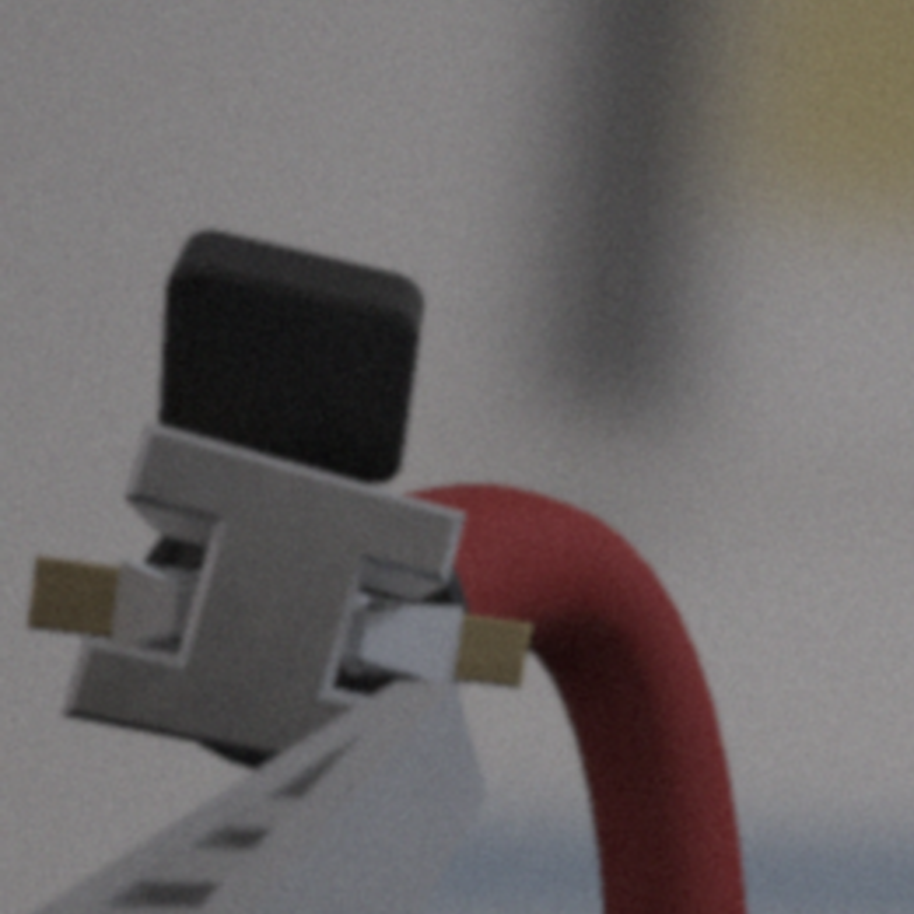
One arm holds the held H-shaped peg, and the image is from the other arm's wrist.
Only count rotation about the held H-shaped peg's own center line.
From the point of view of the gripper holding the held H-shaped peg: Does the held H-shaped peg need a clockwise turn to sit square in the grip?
Yes
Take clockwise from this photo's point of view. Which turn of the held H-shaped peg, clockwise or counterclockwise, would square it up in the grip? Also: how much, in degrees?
7° counterclockwise
